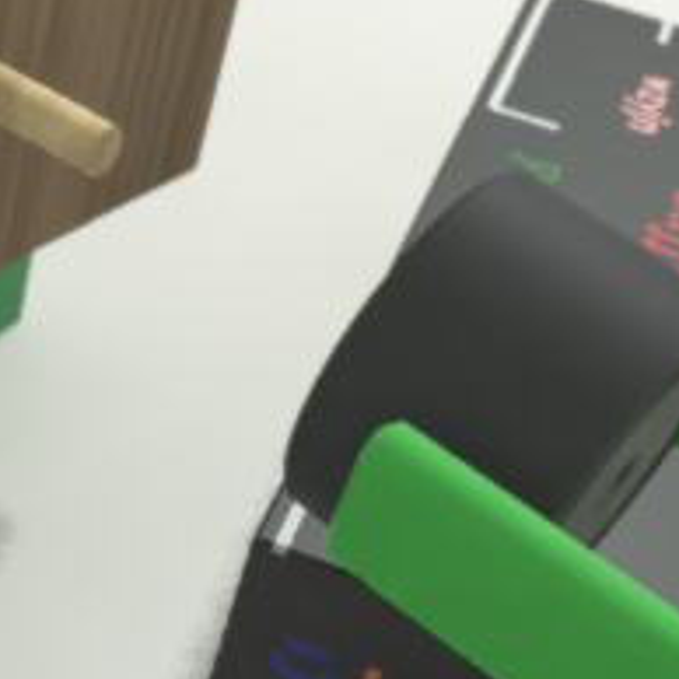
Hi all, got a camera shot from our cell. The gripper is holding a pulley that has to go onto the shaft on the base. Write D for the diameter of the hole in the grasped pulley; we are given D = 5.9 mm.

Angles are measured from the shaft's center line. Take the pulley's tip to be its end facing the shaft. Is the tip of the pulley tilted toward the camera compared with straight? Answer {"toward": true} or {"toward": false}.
{"toward": true}
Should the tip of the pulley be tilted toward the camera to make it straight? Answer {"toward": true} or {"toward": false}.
{"toward": false}
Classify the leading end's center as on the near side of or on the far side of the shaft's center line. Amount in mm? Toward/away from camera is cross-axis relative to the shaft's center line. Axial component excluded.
Near side, 2 mm
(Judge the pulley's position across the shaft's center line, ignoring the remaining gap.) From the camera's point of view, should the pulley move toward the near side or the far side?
Toward the far side.
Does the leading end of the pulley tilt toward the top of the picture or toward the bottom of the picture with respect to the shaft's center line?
Up
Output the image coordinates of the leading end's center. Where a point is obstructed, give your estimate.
(403, 335)
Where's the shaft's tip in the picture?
(105, 151)
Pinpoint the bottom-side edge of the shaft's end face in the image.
(92, 175)
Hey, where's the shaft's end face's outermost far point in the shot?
(116, 157)
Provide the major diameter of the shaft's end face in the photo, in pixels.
55 px
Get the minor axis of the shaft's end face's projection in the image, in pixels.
26 px
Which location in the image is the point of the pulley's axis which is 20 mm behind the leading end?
(606, 478)
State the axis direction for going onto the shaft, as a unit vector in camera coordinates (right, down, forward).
[-0.75, -0.50, 0.42]
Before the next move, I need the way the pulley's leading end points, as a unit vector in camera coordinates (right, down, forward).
[-0.73, -0.59, 0.34]
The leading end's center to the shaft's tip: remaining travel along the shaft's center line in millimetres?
34 mm
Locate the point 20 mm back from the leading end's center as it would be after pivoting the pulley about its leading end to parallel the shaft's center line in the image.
(618, 455)
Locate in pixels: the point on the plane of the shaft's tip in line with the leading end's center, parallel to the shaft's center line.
(86, 159)
